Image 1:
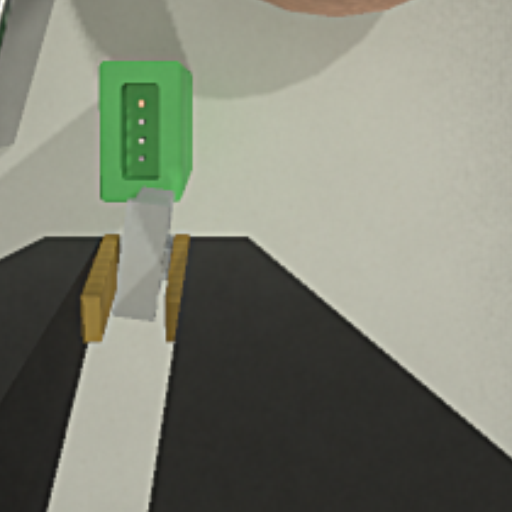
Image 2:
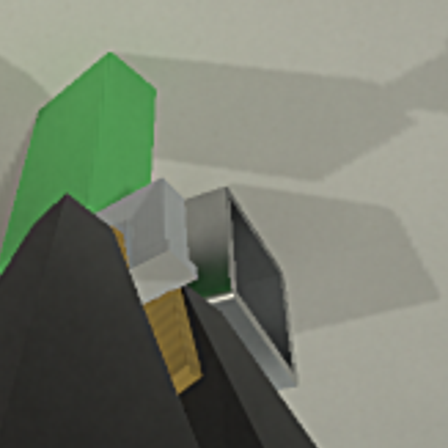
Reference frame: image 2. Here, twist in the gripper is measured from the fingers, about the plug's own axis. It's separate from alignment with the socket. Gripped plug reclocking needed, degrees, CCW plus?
+8°
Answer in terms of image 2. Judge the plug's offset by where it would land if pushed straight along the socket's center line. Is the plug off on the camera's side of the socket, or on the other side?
the camera's side
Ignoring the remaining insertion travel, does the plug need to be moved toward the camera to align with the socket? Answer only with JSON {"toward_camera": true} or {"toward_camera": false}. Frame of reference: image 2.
{"toward_camera": false}
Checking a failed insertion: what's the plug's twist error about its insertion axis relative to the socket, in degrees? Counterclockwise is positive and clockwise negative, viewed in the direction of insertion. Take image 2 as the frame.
-8°
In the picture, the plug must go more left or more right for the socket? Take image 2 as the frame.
More left
